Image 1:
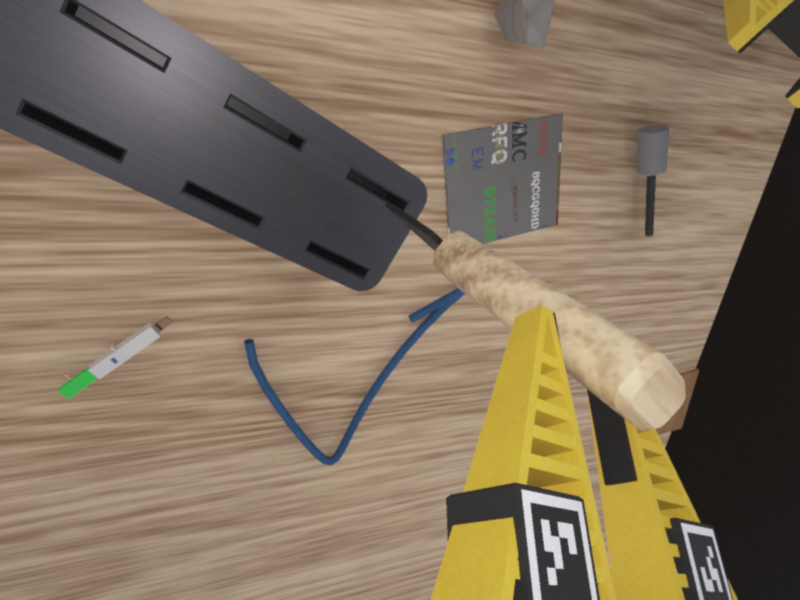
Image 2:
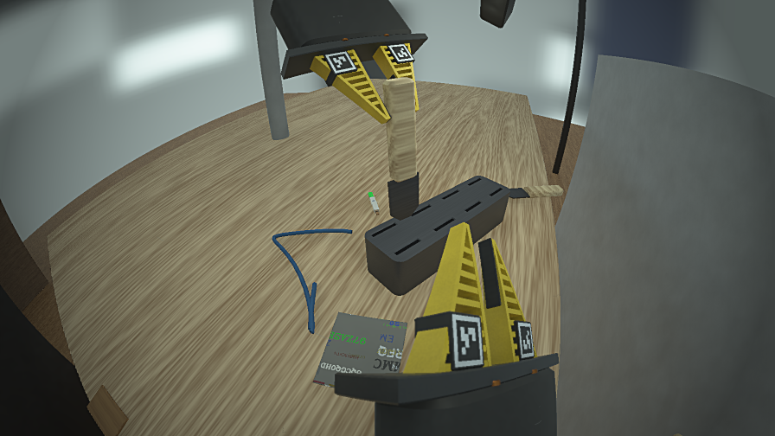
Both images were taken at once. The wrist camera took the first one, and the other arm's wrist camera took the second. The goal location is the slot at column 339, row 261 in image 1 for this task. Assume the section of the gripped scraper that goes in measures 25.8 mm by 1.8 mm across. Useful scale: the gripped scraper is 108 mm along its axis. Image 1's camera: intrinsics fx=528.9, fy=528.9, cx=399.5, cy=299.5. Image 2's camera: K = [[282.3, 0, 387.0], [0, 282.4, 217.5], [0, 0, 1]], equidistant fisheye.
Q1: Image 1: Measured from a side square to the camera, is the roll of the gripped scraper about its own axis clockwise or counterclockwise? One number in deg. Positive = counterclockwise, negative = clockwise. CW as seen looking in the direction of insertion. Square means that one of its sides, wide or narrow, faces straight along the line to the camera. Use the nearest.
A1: -6
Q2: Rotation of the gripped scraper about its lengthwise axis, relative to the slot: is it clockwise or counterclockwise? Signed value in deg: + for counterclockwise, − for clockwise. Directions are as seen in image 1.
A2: -11
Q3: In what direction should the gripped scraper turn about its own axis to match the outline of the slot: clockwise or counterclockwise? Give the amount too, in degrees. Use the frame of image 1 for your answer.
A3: counterclockwise, 11°
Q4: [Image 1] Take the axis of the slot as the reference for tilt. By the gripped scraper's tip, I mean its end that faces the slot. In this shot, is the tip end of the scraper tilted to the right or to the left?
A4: It's tilted to the left.
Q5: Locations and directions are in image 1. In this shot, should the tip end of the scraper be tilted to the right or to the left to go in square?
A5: It should be tilted to the right.
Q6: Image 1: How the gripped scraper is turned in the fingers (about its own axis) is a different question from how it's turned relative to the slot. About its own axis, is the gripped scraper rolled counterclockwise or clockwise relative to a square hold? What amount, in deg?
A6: clockwise, 11°
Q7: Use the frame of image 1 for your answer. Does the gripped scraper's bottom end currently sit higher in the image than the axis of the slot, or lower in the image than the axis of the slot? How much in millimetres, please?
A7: higher, 23.0 mm
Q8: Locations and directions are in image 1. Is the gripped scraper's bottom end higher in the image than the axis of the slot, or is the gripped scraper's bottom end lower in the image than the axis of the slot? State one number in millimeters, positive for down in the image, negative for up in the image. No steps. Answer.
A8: -23.0
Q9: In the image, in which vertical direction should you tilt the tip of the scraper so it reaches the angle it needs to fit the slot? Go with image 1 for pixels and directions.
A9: Down
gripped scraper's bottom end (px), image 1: [401, 219]
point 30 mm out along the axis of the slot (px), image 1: [363, 290]
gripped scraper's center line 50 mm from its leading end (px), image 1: [481, 275]
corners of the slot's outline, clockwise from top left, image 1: [311, 242], [369, 270], [365, 278], [307, 250]
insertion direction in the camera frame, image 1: [-0.38, -0.40, 0.84]
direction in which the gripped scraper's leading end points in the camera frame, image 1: [-0.43, -0.42, 0.80]
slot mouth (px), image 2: [384, 229]
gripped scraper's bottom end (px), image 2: [405, 218]
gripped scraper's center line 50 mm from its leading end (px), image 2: [402, 161]
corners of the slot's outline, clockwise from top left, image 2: [371, 234], [394, 222], [396, 224], [373, 236]
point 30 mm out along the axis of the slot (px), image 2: [383, 201]
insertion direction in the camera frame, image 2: [0.02, 0.81, 0.58]
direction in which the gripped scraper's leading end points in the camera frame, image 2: [0.07, 0.79, 0.61]
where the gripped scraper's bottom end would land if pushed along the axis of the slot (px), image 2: [404, 244]
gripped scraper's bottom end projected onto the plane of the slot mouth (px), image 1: [374, 200]
